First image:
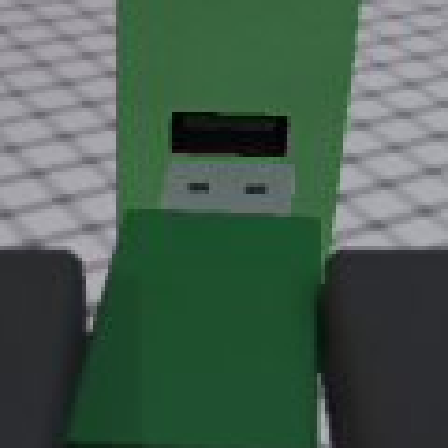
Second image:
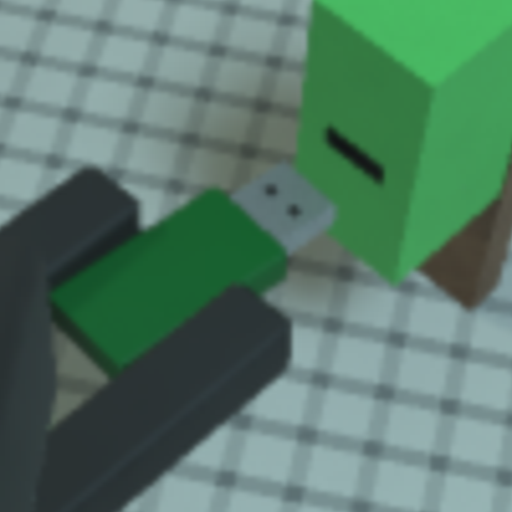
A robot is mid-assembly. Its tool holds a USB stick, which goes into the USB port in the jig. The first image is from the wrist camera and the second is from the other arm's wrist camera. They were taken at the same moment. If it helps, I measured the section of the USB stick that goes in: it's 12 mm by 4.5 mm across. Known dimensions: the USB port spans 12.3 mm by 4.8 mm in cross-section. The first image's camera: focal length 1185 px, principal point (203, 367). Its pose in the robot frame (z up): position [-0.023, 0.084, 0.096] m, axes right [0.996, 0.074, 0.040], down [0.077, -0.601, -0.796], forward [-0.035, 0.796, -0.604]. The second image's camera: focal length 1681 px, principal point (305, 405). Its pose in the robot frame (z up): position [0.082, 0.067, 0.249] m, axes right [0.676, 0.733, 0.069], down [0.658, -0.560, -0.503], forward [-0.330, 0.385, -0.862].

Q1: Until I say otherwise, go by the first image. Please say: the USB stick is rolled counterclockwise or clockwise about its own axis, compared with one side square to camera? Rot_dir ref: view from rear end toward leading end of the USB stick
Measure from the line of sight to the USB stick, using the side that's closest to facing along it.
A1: counterclockwise
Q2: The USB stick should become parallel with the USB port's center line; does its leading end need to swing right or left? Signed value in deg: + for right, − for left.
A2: -4.8
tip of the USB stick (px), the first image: (231, 181)
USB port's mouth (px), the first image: (229, 134)
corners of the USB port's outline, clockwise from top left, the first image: (171, 111), (289, 115), (286, 157), (169, 153)
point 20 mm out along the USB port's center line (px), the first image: (232, 232)
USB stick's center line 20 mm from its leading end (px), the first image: (215, 293)
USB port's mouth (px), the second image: (354, 155)
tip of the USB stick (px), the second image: (309, 191)
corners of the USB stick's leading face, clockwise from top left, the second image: (284, 159), (336, 205), (334, 223), (283, 177)
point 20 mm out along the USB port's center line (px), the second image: (266, 226)
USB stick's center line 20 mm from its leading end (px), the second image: (211, 258)
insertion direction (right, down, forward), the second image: [0.68, -0.61, 0.41]
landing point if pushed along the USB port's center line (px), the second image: (354, 154)
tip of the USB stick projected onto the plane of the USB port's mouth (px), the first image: (229, 133)
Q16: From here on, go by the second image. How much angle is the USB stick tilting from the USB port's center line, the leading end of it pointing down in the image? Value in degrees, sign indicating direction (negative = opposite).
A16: 4.4
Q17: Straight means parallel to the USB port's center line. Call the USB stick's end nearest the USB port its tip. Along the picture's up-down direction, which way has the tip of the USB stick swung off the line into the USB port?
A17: Downward
